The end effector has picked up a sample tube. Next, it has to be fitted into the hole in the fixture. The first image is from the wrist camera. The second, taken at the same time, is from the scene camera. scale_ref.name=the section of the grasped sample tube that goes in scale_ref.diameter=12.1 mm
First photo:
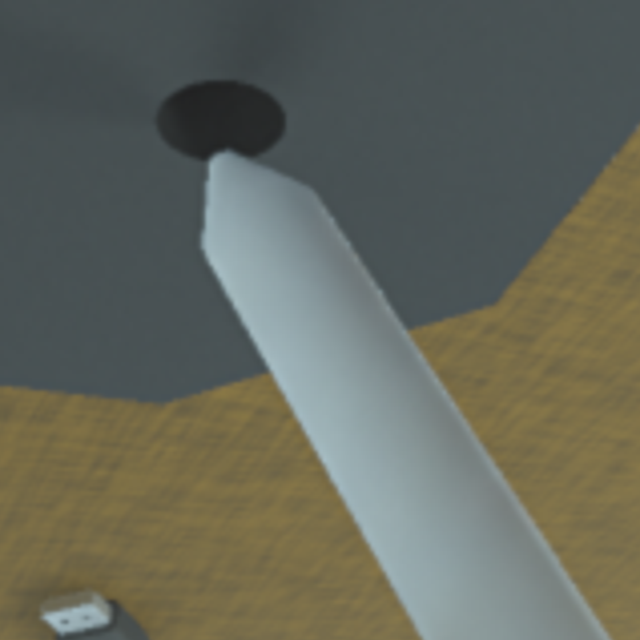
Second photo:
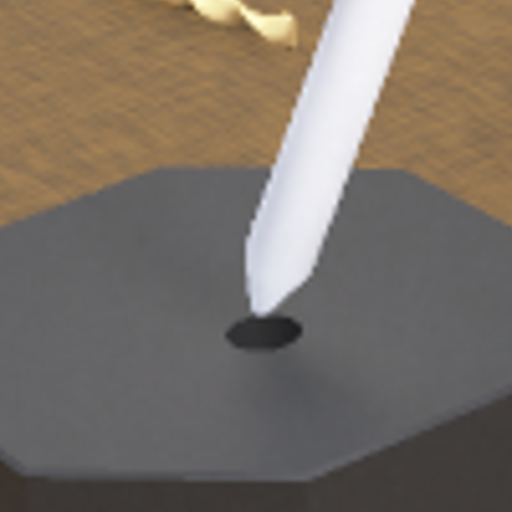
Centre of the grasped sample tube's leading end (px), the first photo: (223, 163)
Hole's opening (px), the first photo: (222, 122)
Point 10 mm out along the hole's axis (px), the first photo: (220, 194)
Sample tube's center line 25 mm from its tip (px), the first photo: (320, 320)
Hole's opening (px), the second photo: (264, 332)
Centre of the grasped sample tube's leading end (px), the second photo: (259, 310)
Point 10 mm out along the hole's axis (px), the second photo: (259, 281)
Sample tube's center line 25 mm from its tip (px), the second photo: (303, 191)
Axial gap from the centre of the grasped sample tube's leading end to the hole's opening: 4.9 mm
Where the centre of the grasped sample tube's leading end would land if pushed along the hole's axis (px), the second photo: (261, 335)
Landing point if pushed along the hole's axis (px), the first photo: (224, 128)
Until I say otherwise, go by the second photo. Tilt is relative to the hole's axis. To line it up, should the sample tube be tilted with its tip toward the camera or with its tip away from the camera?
Tilt it 7° with its tip toward the camera.
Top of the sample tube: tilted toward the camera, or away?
Toward
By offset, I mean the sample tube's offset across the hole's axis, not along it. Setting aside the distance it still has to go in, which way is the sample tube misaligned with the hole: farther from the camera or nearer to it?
Nearer
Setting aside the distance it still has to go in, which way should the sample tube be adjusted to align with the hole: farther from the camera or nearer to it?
Farther
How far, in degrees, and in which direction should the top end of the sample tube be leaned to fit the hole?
22° to the left
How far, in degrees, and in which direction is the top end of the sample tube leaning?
22° to the right
